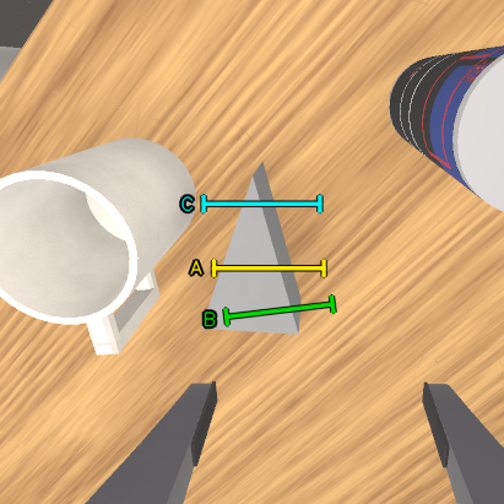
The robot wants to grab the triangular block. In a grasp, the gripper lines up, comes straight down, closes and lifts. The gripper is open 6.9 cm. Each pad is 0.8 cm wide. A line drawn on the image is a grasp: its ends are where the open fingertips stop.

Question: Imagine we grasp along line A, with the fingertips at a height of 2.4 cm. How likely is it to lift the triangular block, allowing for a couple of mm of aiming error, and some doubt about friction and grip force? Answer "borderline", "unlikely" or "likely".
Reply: likely
